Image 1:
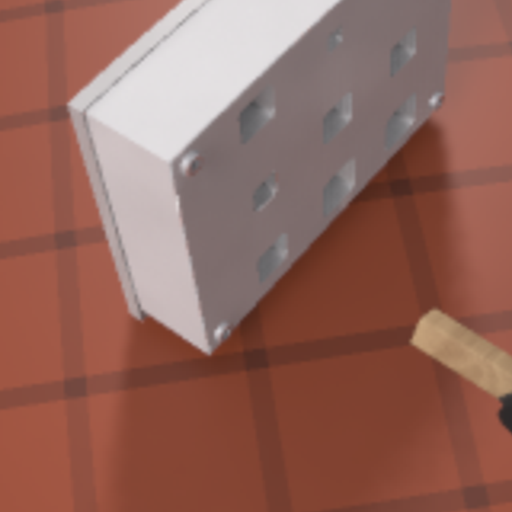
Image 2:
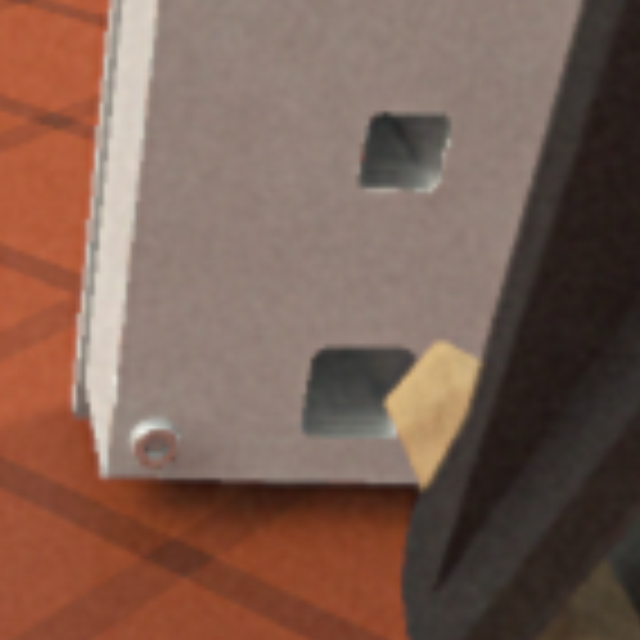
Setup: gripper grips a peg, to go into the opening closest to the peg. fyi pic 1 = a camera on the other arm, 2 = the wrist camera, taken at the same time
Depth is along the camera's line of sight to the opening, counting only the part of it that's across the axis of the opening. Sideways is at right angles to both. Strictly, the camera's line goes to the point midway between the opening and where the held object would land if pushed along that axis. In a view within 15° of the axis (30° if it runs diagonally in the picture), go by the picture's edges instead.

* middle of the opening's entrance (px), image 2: (404, 152)
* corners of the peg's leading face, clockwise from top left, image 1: (420, 318), (436, 307), (425, 332), (410, 344)
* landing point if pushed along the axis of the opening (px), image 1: (244, 214)
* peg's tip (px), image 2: (444, 392)
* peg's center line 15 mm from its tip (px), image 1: (477, 360)
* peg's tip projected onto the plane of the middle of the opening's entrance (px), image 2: (326, 154)
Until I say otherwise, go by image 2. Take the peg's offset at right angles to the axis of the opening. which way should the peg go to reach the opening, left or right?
right
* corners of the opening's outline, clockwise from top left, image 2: (370, 113), (452, 114), (437, 190), (357, 189)
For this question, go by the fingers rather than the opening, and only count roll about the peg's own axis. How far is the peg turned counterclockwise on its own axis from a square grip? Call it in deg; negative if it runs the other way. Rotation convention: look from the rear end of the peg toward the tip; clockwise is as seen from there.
-28.7
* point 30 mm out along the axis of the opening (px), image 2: (476, 274)
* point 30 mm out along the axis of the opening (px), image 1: (365, 252)
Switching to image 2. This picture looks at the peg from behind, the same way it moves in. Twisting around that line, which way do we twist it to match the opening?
Counterclockwise.
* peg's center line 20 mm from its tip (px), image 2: (509, 521)
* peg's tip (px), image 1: (423, 325)
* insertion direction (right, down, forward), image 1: [-0.79, -0.53, 0.31]
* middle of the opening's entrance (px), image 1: (265, 192)
